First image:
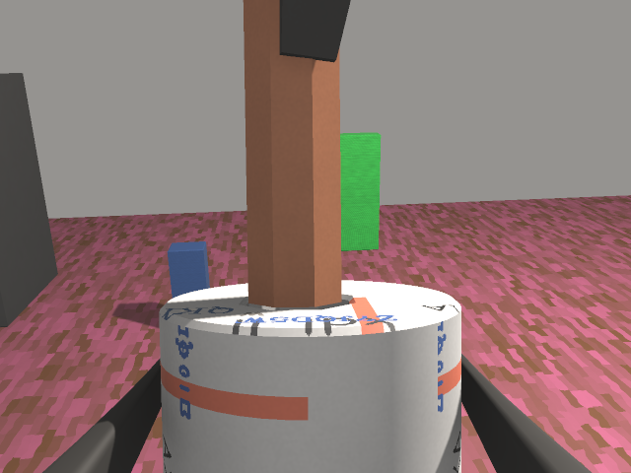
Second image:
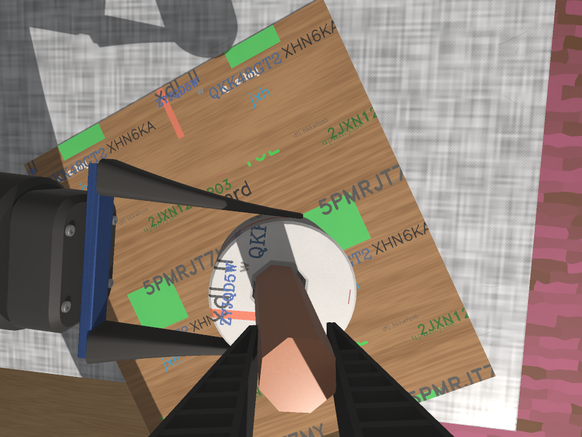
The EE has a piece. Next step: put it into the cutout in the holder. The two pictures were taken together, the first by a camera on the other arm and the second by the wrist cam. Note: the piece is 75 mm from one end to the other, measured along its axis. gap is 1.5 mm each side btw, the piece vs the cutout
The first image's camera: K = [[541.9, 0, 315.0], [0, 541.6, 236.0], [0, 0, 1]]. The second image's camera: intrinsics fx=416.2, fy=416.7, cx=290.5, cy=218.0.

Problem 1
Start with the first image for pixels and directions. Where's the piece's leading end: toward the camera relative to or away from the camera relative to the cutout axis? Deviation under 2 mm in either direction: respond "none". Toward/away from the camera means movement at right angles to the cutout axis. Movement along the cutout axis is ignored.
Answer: none
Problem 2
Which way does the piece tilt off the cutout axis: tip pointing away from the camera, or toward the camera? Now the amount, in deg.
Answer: 0°
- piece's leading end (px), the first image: (295, 299)
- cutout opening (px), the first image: (297, 299)
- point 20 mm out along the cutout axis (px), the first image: (296, 207)
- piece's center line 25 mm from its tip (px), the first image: (294, 183)
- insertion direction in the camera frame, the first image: [0.01, 1.00, 0.05]
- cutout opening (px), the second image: (279, 288)
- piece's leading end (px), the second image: (277, 287)
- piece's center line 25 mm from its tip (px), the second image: (282, 307)
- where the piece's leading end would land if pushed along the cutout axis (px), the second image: (277, 287)
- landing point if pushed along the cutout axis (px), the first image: (295, 300)
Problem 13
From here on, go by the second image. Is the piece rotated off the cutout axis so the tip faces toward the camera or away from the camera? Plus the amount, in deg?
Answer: 0°
